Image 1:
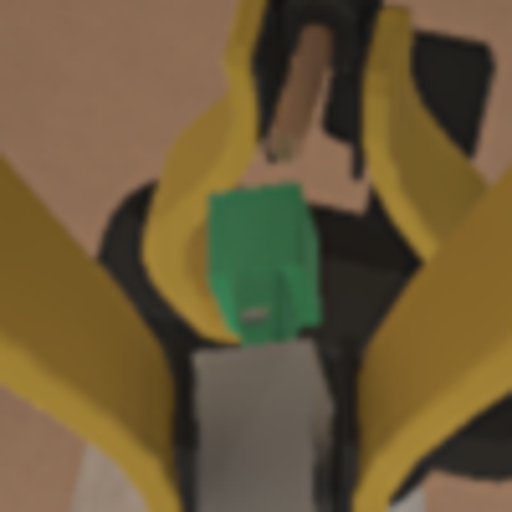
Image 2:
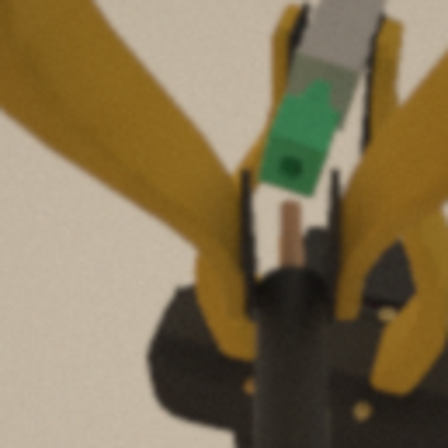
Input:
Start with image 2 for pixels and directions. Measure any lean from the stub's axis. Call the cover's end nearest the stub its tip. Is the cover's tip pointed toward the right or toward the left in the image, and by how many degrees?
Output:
Toward the left, 15°
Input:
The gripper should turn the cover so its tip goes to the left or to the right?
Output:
So the tip goes to the right.
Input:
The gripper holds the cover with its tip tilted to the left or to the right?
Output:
The tip is tilted to the left.
